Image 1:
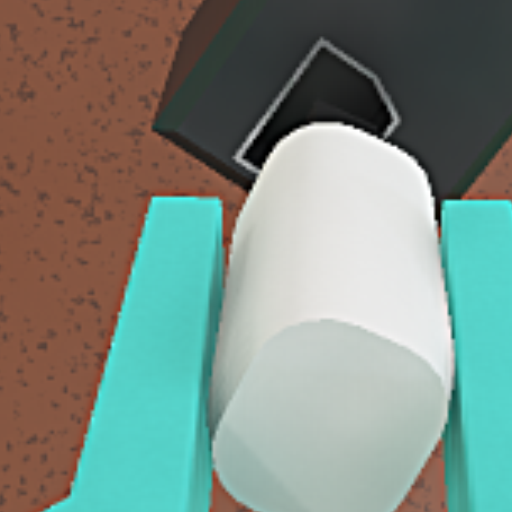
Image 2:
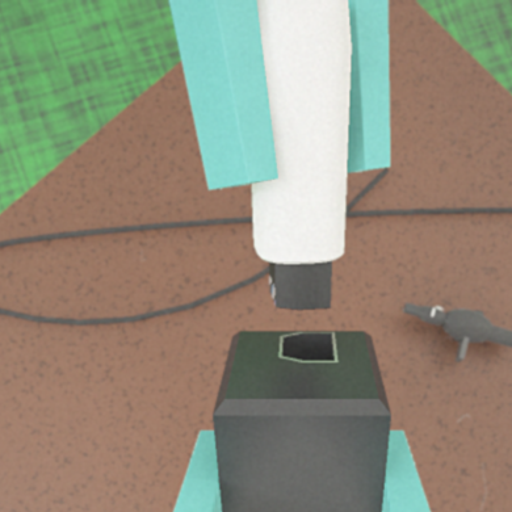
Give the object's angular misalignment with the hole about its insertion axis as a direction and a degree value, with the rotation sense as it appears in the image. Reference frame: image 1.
anticlockwise 9.3 deg
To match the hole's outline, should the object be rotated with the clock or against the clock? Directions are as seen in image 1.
with
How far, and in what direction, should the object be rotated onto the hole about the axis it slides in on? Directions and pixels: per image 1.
9.3 degrees clockwise
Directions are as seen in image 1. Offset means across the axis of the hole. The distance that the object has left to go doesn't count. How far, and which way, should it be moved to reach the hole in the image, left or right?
1.1 mm left
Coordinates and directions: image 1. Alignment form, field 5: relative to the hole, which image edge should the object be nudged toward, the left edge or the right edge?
Left edge
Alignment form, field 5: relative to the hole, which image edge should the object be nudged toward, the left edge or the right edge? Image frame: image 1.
Left edge
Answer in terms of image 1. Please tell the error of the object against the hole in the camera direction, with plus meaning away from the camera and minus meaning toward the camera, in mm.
+2.1 mm
